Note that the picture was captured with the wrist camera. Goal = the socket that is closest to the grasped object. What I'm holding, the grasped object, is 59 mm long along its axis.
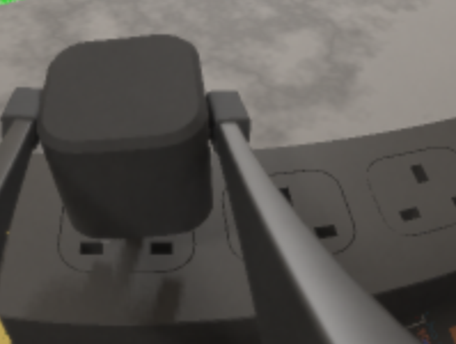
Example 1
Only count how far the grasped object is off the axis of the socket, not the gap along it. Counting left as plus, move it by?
6.3 mm
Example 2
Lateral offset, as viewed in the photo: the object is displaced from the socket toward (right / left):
Right
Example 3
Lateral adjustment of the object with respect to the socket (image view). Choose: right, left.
Left
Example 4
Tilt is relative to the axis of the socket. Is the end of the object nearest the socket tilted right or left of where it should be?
right
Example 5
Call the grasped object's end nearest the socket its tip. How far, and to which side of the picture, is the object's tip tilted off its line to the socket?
7° to the right
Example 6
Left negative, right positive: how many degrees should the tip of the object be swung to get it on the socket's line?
-7°
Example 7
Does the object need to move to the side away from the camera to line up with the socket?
No
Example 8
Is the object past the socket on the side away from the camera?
Yes
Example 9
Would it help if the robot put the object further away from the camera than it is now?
No
